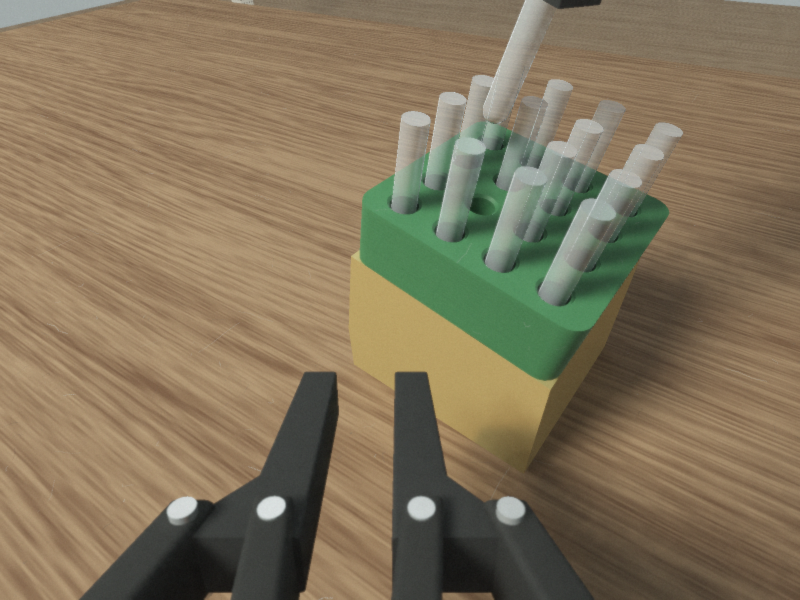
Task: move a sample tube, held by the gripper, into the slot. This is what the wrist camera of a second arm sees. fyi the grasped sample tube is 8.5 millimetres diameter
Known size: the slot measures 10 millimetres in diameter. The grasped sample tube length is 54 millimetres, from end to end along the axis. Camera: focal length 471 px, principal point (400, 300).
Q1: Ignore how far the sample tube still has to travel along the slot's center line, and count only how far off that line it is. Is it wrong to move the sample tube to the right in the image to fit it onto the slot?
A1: No
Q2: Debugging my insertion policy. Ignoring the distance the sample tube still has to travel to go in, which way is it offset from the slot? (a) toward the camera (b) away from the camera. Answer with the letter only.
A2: b
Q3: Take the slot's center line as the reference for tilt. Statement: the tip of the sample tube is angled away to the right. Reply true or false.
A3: false
